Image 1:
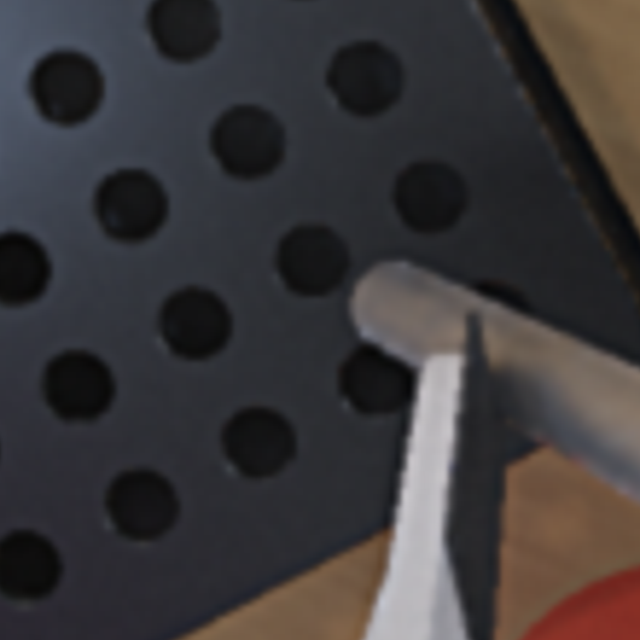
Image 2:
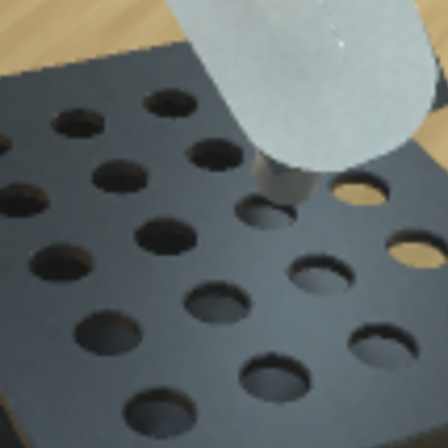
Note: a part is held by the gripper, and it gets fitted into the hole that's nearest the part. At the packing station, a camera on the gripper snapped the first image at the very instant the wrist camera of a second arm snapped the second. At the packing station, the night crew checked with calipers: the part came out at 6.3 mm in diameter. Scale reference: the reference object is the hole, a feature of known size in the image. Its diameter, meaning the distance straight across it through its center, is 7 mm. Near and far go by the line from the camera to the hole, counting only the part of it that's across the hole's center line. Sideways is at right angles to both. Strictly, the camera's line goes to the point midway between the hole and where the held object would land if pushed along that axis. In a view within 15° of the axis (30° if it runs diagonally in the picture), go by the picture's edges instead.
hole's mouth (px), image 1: [429, 199]
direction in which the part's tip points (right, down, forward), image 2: [-0.08, 0.39, 0.92]
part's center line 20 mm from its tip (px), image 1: [502, 361]
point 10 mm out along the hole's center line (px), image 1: [410, 228]
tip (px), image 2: [285, 173]
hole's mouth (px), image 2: [275, 377]
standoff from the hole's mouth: 25.9 mm

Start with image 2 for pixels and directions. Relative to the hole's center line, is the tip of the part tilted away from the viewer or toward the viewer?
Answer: away

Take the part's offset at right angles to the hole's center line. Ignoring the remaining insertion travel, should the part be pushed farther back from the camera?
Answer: Yes.

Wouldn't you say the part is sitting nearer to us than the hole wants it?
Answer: Yes
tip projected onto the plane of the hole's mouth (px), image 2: [263, 385]
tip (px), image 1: [390, 301]
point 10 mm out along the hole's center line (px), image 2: [283, 300]
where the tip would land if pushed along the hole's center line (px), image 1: [443, 212]

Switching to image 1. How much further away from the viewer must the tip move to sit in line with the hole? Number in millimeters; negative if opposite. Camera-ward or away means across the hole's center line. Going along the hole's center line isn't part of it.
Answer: -0.3
